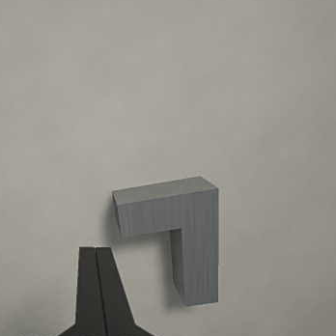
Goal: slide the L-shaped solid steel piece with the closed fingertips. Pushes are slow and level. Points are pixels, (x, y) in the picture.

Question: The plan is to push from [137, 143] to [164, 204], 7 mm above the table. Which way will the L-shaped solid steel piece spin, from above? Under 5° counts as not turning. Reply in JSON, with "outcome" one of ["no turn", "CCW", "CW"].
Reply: {"outcome": "no turn"}
